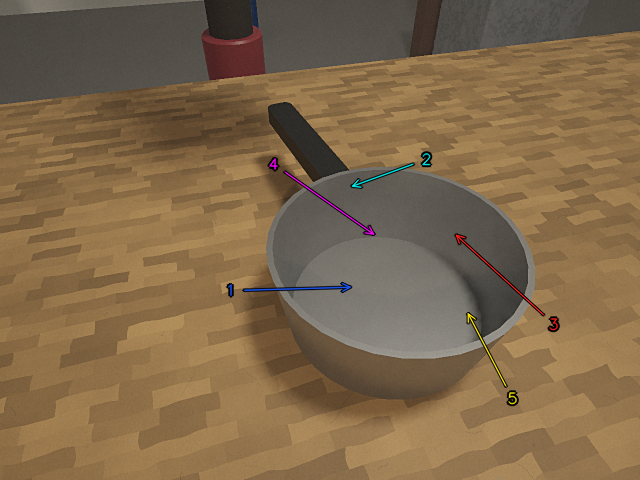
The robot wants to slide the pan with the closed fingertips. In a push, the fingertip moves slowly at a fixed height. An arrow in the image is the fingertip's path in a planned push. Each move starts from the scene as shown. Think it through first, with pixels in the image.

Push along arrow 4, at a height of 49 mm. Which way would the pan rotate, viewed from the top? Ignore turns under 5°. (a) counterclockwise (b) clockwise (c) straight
Center of mass: (382, 275)
Path: (285, 172) to (373, 234)
Looking along the push, its line passes 1 mm left of the center of mass.
That leaves almost no lever to turn it.
Answer: c

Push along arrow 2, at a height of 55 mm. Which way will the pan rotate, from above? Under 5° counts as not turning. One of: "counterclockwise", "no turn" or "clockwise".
Center of mass: (382, 275)
Path: (413, 164) to (352, 186)
Looking along the push, its line passes 54 mm right of the center of mass.
Pushing on the right turns it counterclockwise.
Answer: counterclockwise

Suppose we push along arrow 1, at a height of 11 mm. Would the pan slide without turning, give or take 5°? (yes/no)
Center of mass: (382, 275)
Path: (244, 290) to (350, 287)
Looking along the push, its line passes 1 mm left of the center of mass.
That leaves almost no lever to turn it.
Answer: yes
